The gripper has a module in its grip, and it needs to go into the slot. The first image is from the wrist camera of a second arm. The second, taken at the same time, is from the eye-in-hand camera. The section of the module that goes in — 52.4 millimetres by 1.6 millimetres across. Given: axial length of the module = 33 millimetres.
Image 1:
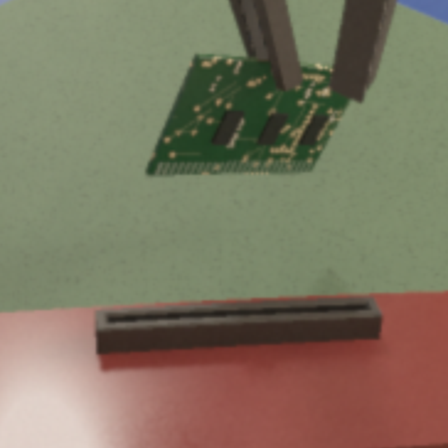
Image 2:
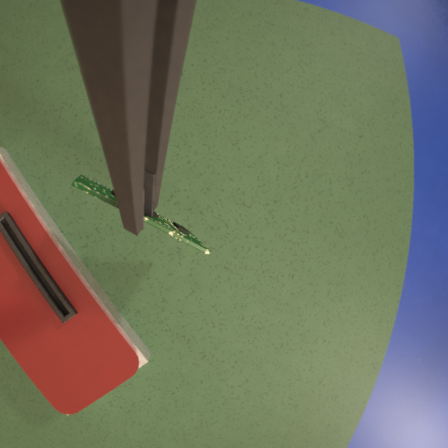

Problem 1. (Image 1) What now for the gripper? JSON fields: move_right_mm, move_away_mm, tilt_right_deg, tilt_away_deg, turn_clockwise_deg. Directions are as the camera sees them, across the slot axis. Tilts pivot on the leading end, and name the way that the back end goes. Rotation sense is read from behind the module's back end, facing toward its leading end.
{"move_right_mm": 2.6, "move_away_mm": -53.4, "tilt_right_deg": -21, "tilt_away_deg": 7, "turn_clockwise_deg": 27}

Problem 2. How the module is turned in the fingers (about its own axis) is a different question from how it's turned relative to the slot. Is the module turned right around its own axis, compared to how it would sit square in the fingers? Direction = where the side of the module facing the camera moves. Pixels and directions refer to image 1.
yes
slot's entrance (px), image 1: (239, 311)
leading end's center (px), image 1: (233, 172)
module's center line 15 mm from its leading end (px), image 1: (257, 124)
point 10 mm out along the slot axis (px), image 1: (241, 268)
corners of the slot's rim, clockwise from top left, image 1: (106, 314), (365, 301), (369, 308), (106, 322)
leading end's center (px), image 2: (135, 204)
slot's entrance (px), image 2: (31, 266)
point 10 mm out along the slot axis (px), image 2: (24, 265)
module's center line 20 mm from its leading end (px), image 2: (141, 212)
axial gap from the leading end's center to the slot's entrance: 6.2 mm
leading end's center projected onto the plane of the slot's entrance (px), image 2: (134, 207)
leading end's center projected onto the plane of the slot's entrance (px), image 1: (232, 194)

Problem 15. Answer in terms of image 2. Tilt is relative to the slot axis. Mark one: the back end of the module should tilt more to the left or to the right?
left
